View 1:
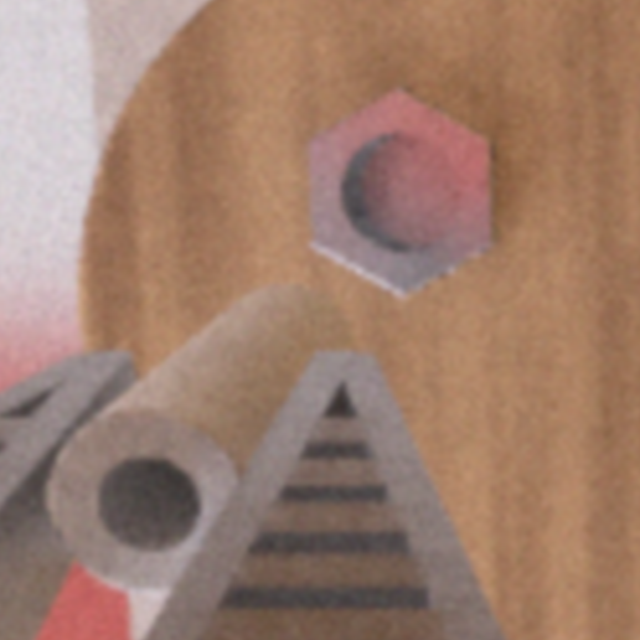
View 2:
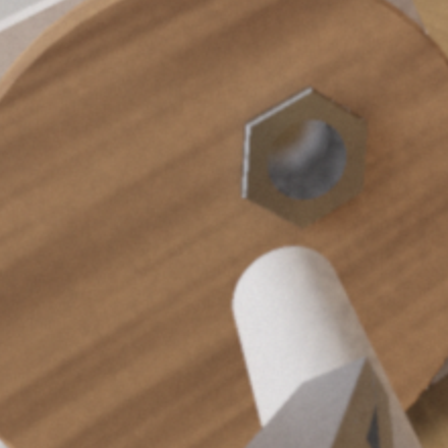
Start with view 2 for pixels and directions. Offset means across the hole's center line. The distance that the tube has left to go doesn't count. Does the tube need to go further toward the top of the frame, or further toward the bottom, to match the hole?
Further toward the top
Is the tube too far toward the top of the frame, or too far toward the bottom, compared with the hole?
Too far toward the bottom
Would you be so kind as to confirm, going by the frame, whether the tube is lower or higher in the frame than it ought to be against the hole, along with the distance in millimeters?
Lower, 3.1 mm
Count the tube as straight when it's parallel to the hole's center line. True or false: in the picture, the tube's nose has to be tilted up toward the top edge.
False
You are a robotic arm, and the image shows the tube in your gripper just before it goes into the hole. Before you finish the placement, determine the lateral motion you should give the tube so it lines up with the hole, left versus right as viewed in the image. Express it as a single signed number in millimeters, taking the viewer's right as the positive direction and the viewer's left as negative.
+13.4 mm
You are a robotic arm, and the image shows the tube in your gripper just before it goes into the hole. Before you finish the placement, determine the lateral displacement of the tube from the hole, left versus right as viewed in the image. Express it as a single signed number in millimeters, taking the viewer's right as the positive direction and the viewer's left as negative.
-13.4 mm
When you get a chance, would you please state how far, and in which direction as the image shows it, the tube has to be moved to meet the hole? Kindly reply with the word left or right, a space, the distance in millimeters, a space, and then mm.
right 13.4 mm
